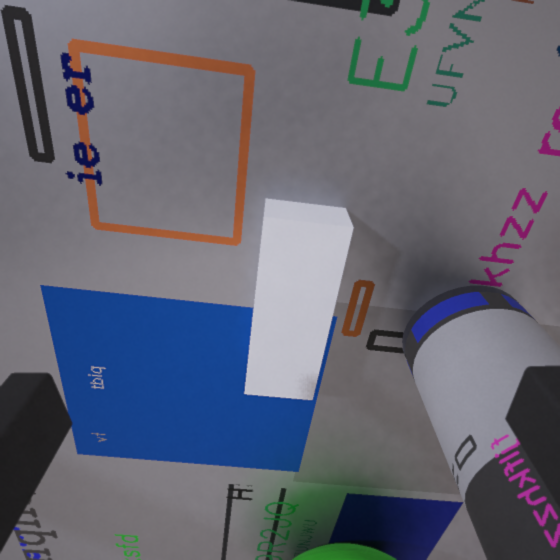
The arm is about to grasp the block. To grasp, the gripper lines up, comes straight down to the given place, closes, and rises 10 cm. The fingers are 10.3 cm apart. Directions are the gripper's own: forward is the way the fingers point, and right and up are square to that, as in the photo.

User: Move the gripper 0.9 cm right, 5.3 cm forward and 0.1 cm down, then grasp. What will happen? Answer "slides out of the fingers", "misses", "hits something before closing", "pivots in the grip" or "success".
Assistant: misses

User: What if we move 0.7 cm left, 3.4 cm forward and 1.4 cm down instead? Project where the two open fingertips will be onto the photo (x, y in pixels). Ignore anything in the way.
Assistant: (107, 348) and (426, 344)

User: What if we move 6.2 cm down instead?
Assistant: (124, 539) and (455, 536)
